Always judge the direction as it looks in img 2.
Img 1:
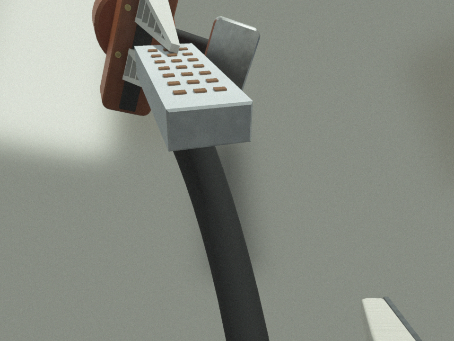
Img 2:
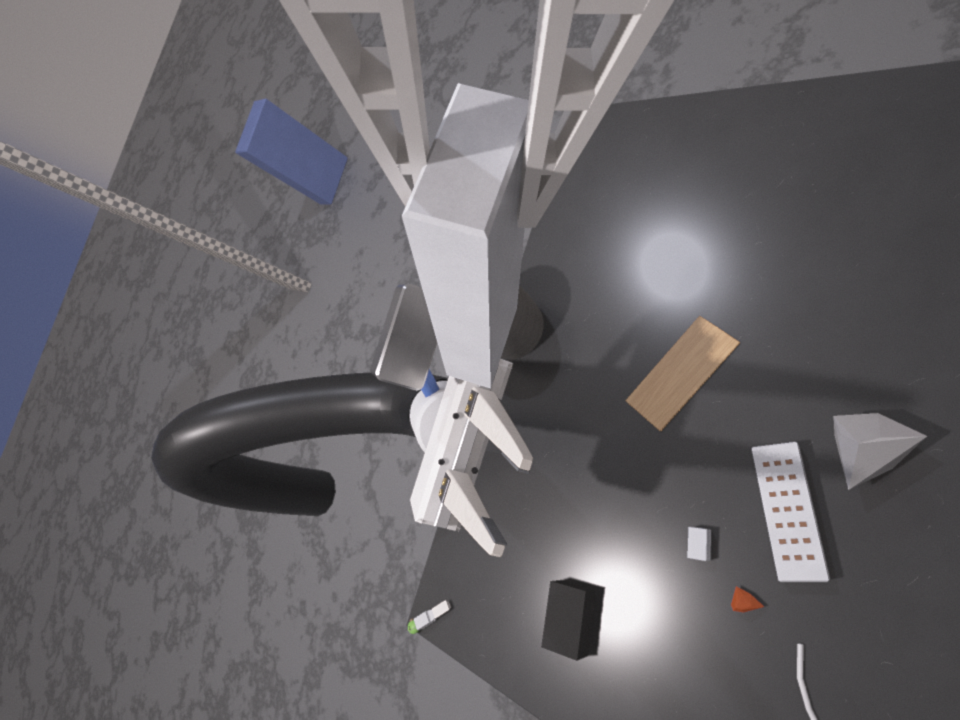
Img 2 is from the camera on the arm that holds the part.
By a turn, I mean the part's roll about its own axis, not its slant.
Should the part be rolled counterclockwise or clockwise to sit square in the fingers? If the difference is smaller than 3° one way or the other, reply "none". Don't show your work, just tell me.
counterclockwise
